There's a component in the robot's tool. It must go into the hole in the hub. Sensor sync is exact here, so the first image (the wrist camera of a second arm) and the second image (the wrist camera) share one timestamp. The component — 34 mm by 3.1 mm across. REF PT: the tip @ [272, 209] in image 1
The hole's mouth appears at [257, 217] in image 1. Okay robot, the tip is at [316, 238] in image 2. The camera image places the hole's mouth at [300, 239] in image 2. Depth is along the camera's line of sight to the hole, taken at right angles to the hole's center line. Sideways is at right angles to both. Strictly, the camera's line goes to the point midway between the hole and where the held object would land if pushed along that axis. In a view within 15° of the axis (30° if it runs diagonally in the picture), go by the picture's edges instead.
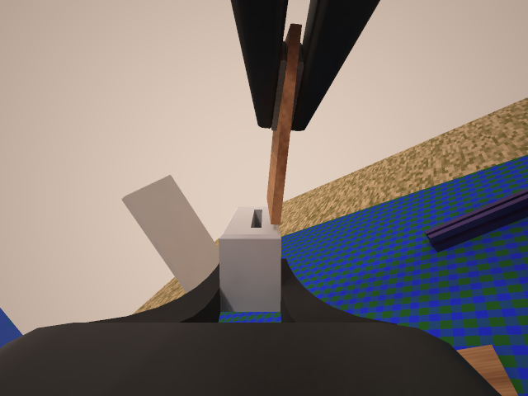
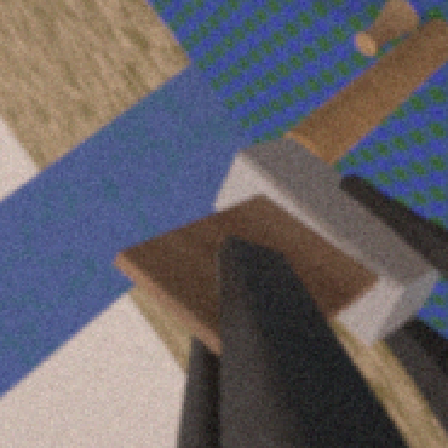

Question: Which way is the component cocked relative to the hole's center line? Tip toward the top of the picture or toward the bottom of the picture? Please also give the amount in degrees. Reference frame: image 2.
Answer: Up, 3°
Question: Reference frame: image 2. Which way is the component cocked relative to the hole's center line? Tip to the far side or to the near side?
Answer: Far side
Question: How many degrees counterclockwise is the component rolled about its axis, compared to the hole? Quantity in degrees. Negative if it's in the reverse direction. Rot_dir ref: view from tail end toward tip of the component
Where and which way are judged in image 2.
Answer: +2
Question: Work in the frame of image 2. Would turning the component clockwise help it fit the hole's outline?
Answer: Yes.
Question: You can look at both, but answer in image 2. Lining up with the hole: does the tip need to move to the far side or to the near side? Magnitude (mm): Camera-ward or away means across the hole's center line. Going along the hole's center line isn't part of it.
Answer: Far side, 7.6 mm
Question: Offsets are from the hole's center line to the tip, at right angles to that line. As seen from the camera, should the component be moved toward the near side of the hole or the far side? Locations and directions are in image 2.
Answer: far
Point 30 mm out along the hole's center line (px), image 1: [257, 140]
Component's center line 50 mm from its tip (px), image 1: [286, 65]
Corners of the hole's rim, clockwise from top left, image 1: [254, 209], [262, 209], [261, 227], [250, 227]
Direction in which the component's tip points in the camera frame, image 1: [-0.09, 0.96, 0.25]
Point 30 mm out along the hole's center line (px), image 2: [223, 272]
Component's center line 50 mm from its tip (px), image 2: [202, 302]
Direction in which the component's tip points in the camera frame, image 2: [0.59, -0.05, 0.81]
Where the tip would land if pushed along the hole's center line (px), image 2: [325, 234]
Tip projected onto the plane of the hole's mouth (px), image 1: [272, 219]
